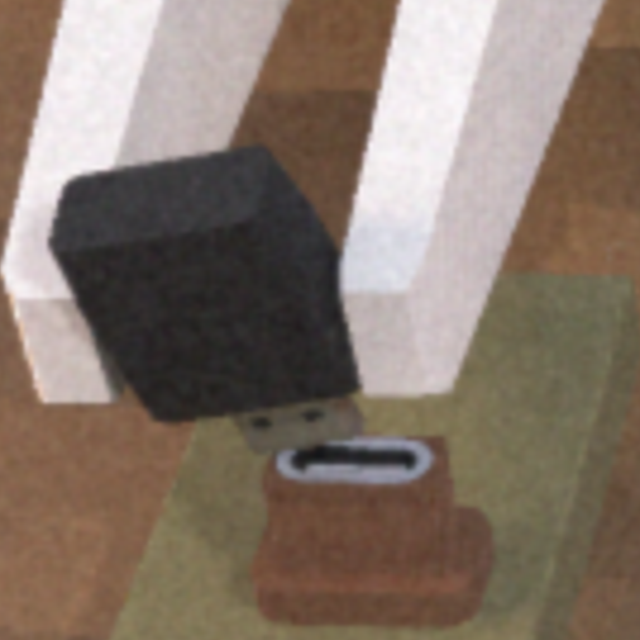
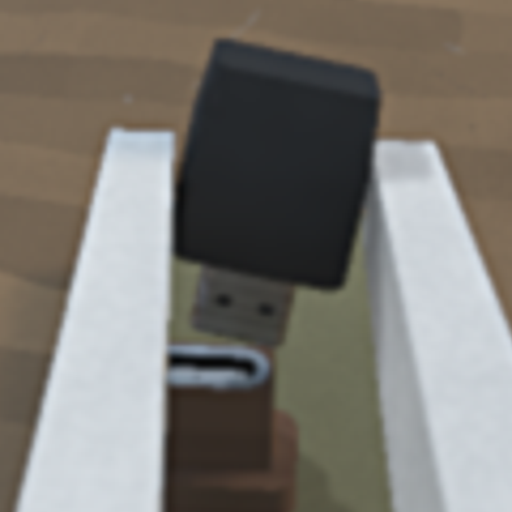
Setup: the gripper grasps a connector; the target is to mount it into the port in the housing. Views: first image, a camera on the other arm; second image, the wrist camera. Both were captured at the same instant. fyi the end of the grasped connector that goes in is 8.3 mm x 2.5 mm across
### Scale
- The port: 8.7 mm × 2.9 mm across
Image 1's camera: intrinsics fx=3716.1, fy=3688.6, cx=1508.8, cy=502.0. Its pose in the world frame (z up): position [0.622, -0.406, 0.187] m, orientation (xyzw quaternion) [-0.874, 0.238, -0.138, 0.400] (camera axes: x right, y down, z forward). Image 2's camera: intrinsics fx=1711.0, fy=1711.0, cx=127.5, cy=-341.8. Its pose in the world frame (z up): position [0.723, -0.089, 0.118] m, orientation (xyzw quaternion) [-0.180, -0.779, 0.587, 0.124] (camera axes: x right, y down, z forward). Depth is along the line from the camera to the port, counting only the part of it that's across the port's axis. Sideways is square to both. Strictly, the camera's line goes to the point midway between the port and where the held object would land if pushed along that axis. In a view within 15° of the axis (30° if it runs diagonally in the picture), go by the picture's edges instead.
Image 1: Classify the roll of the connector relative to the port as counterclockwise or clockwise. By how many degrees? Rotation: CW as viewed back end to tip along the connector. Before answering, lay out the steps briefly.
Across its tip, its midline runs from (252, 445) to (366, 427)
Matched to the port, that would run from (252, 443) to (366, 429)
So it's rolled about 3° counterclockwise
Answer: Counterclockwise, 3°

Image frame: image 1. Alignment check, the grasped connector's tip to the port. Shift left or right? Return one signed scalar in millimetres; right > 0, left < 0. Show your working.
Tip at (309, 436), port at (354, 460)
Gap along the axis ≈ 2.7 mm
Pushed straight in, it lands at (315, 466)
Its miss has a component of 39.1 px left
Scale that way ≈ 15.08 px/mm
Offset = 39.1 / 15.08 = 2.6 mm
Answer: 2.6

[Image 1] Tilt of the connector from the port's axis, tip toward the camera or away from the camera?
Away

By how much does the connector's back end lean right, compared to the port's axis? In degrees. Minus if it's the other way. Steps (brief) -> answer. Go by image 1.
Tip at (309, 436)
20 mm back along its center line: (186, 241)
If it were straight, that would be at (261, 200)
The difference has a component of 82.0 px left
At about 16.17 px/mm, that's 82.0 / 16.17 = 5.1 mm
Its back end leans asin(5.1 / 20) = 15° that way, so its tip points right
Answer: -15
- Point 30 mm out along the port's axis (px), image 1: (285, 102)
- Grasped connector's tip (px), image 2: (236, 334)
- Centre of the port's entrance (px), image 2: (206, 365)
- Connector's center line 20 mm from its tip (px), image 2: (286, 112)
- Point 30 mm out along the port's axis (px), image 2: (204, 49)
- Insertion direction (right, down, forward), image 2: [0.02, 0.96, 0.28]
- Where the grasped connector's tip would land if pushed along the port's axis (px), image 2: (236, 361)

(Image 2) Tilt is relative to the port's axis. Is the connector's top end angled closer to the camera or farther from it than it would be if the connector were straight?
It's angled farther from the camera.
